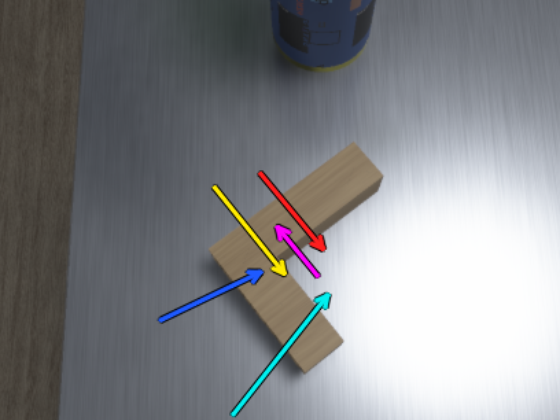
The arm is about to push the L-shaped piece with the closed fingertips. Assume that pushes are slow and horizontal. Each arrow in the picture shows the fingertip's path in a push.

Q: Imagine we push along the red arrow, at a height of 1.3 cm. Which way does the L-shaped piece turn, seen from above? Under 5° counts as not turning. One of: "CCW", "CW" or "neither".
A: CW
